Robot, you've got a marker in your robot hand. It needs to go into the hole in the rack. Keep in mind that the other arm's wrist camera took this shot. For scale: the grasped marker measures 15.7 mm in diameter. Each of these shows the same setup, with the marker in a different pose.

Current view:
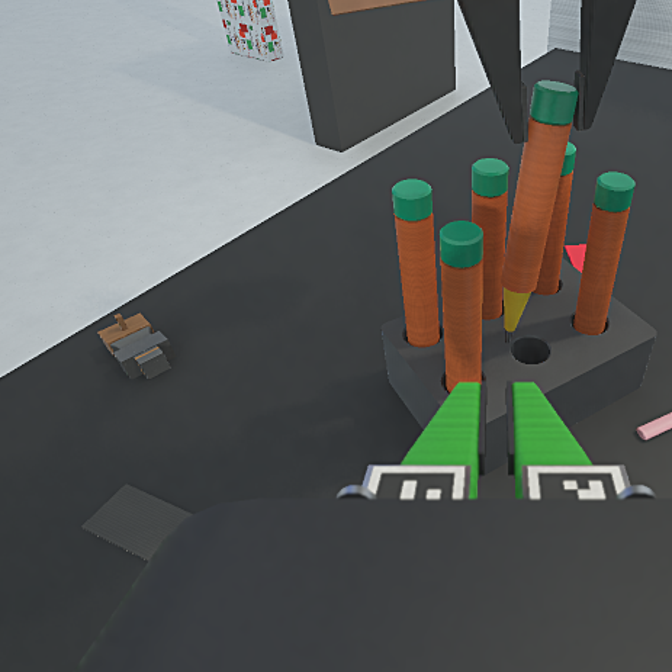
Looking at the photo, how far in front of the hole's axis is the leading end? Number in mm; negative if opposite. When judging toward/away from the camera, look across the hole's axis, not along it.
3.4

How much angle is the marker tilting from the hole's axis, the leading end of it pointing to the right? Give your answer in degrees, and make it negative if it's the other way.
-6
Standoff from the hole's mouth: 6.4 mm

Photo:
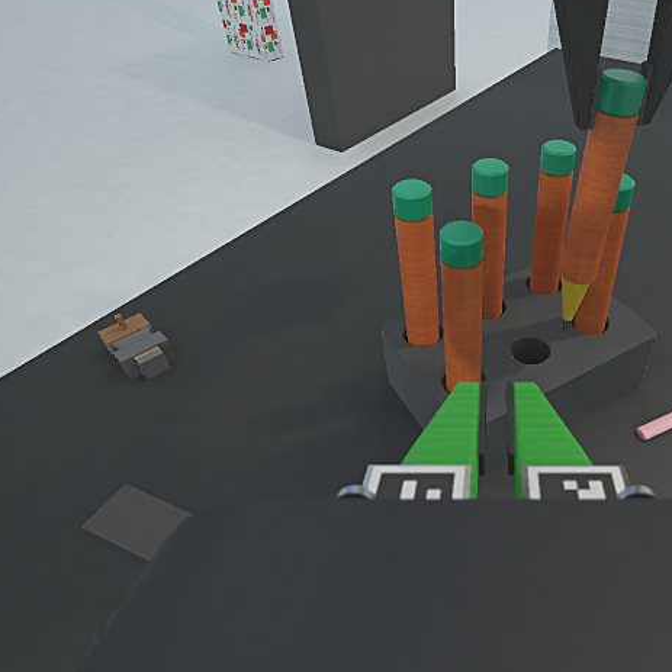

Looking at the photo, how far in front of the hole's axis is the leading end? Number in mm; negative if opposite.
-3.1

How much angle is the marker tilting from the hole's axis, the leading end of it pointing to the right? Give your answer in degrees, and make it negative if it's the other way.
-4
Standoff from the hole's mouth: 11.5 mm

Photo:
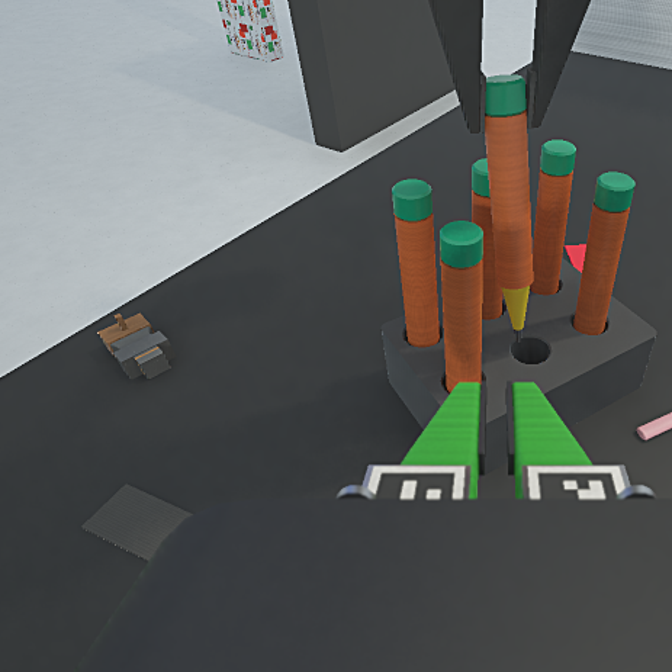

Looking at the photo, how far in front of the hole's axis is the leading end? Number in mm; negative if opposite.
3.5

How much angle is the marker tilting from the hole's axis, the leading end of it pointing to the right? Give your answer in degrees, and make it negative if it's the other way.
7
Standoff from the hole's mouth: 7.6 mm

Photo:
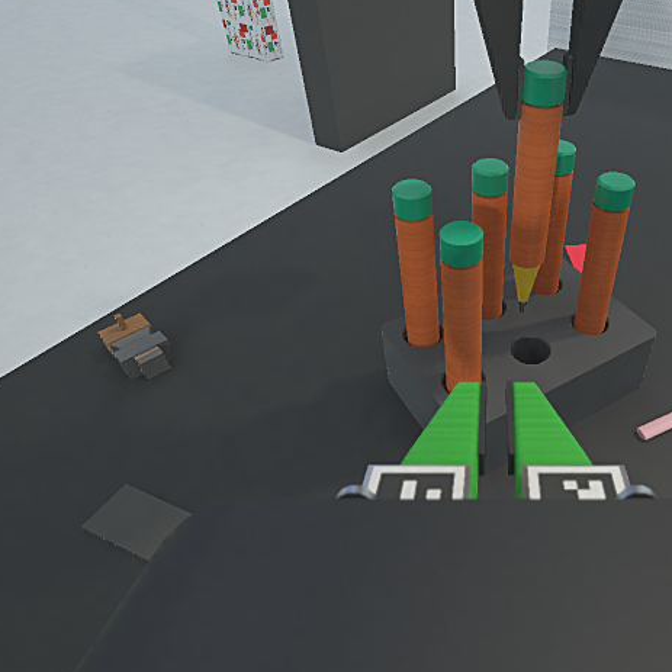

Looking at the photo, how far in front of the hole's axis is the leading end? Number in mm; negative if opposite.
-14.6

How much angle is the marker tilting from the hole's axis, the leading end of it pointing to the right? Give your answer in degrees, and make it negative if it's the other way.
-1
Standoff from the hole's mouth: 10.6 mm

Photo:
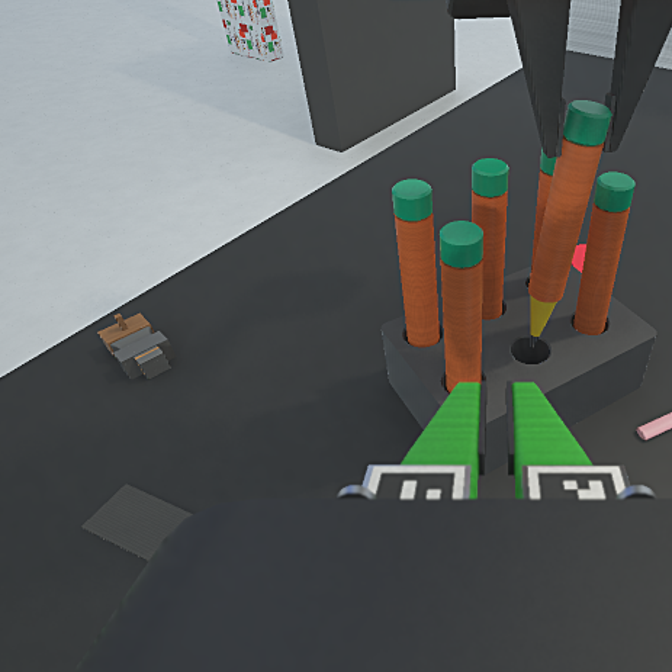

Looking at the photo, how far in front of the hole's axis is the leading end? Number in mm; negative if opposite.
-1.9

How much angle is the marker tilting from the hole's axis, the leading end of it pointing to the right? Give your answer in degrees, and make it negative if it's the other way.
-6
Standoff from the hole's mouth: 0.2 mm

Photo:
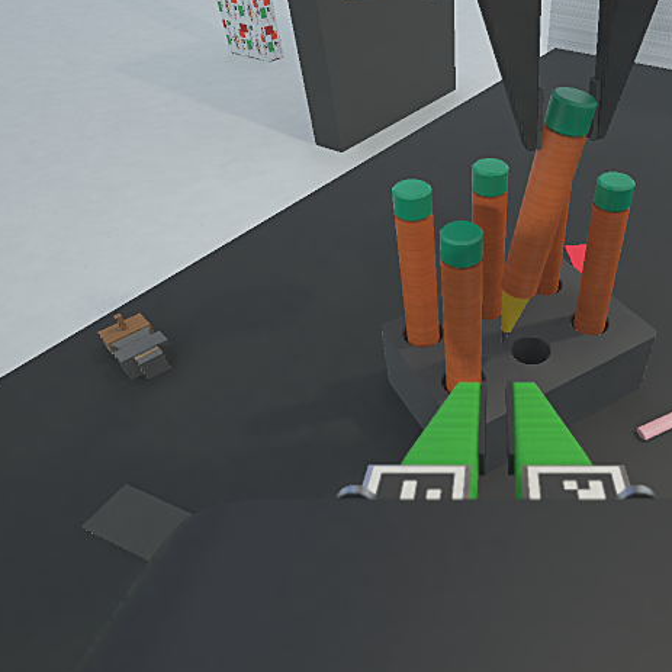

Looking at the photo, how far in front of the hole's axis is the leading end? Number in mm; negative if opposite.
5.2

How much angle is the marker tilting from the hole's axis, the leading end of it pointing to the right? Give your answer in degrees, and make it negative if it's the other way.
-10
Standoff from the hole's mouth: 8.2 mm

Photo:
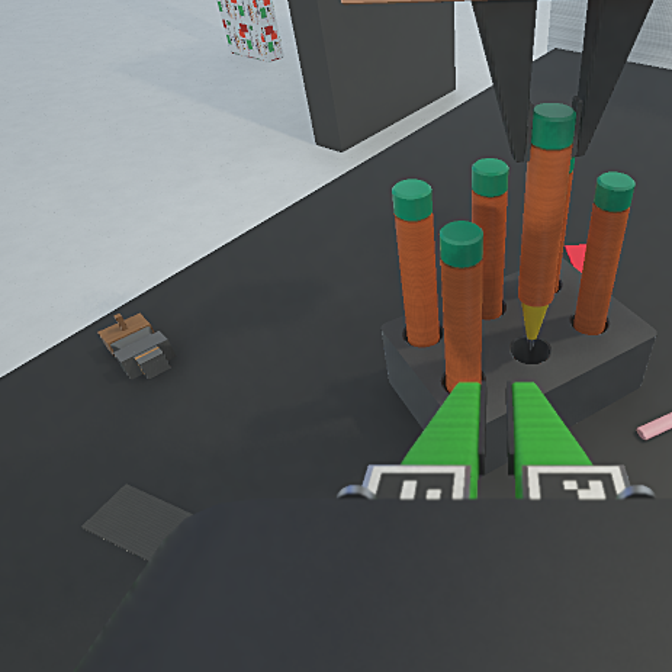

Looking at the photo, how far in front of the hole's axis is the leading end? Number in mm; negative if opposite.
0.0

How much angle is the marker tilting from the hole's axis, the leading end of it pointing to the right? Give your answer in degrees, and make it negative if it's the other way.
0
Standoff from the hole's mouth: 0.1 mm
